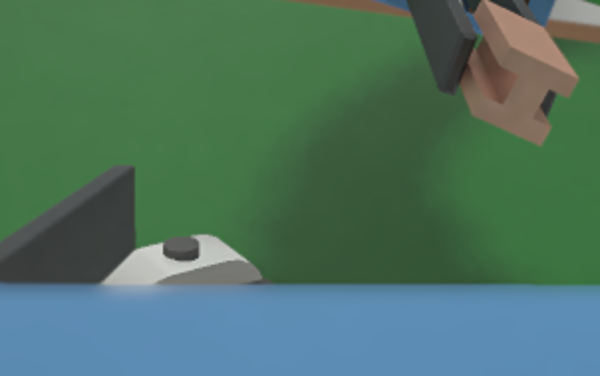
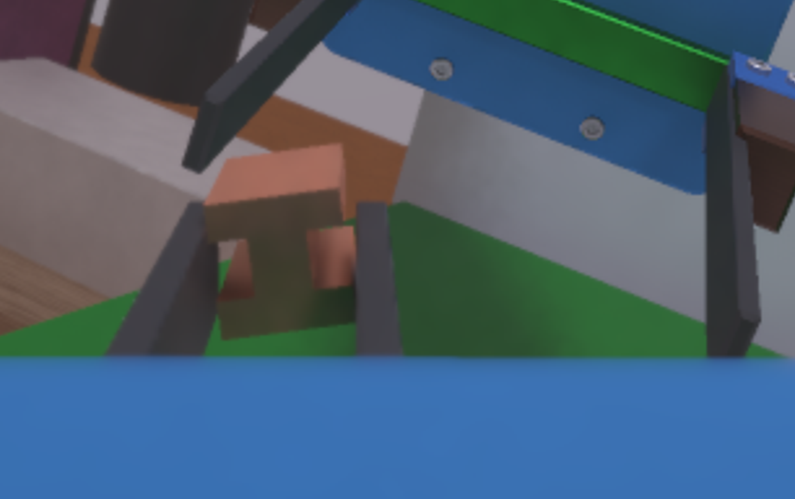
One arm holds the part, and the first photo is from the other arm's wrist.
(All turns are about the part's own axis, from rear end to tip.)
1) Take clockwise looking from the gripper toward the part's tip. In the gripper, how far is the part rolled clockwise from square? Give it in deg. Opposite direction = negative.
-8
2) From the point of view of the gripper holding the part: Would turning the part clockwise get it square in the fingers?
Yes
